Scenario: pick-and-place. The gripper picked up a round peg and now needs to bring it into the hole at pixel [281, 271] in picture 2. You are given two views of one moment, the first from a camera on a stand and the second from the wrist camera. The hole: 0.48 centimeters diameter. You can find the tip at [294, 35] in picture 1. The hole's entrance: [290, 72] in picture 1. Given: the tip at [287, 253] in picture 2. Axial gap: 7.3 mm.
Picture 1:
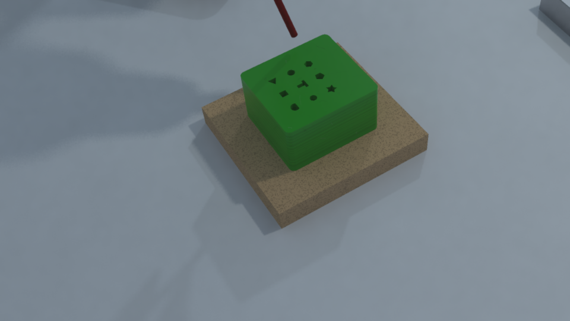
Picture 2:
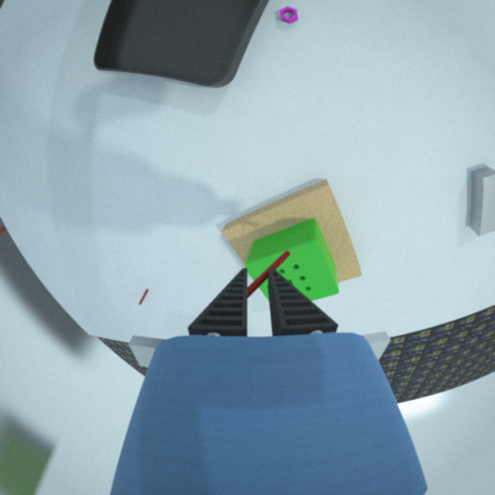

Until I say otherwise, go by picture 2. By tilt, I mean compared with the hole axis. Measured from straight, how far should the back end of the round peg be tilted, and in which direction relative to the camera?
11°, away from the camera

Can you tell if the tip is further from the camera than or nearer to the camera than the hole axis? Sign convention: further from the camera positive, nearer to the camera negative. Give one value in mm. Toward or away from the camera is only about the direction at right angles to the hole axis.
-24.6

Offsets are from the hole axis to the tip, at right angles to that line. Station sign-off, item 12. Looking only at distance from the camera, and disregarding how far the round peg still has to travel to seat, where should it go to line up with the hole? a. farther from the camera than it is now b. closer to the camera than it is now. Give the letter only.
a

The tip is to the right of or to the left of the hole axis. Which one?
right

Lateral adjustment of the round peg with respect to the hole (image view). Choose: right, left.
Left

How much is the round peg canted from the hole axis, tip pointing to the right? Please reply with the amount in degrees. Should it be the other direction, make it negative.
+19

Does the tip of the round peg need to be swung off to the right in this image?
No.

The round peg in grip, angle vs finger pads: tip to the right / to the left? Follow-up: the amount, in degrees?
31° right

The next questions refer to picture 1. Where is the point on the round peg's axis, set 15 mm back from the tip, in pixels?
[285, 16]

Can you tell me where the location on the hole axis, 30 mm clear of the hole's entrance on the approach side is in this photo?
[286, 35]

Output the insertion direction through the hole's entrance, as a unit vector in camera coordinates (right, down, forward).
[0.09, 0.62, 0.78]

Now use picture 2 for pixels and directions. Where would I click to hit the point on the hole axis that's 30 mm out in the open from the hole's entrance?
[277, 299]

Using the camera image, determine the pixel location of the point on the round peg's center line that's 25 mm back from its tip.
[272, 268]

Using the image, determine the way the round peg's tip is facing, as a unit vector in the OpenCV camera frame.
[0.52, -0.35, 0.78]

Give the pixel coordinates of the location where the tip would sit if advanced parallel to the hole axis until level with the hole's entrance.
[288, 247]

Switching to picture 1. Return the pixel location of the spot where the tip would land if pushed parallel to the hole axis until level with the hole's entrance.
[295, 44]
